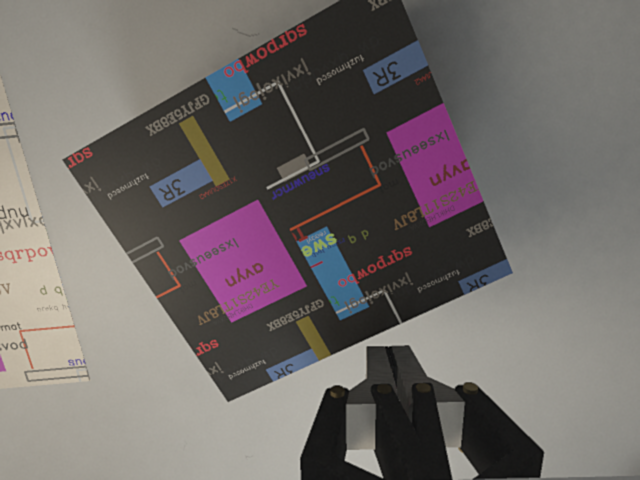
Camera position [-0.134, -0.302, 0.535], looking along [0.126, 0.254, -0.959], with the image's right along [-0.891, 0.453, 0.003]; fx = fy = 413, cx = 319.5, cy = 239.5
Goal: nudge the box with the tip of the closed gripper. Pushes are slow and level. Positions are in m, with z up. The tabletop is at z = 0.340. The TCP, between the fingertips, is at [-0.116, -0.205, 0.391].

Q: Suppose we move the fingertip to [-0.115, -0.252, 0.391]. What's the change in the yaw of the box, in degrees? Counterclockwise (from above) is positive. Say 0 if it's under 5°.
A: 0

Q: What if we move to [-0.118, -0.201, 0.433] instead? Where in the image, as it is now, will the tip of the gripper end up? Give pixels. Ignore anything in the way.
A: [422, 451]
